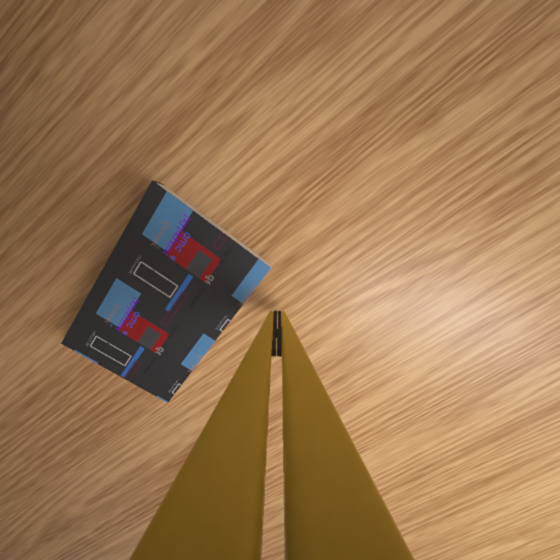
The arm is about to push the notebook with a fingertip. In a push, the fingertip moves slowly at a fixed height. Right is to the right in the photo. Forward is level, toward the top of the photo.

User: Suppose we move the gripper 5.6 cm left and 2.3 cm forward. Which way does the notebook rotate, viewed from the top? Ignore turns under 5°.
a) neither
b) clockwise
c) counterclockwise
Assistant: c

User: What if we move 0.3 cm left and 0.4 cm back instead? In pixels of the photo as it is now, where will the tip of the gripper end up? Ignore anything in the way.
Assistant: (273, 318)

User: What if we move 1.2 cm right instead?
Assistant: (295, 313)
